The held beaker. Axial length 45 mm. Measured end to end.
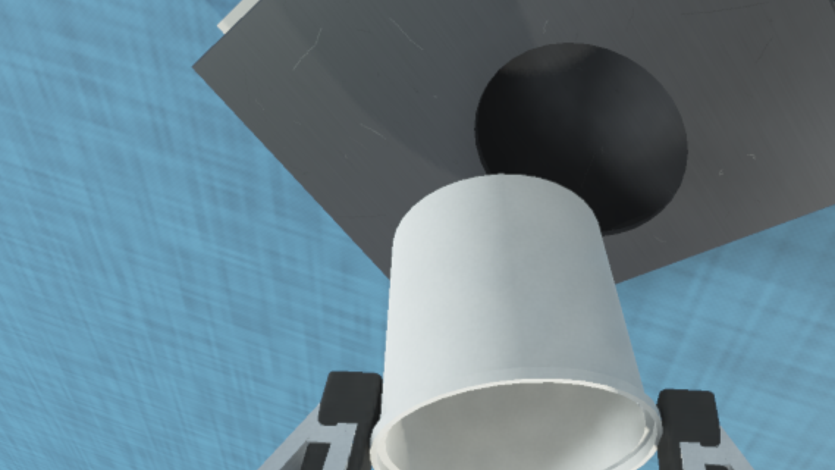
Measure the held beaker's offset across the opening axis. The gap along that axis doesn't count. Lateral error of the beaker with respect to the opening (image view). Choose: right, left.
Left

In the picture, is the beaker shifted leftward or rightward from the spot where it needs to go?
It's shifted leftward.

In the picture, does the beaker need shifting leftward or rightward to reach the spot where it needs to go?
It needs shifting rightward.

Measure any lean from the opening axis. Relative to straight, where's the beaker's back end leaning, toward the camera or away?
It's leaning away from the camera.

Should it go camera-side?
Yes.

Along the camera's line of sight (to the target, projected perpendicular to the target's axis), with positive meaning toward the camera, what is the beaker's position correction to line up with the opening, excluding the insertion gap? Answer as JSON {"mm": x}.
{"mm": 17}

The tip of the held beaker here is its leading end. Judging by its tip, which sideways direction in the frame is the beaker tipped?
Left
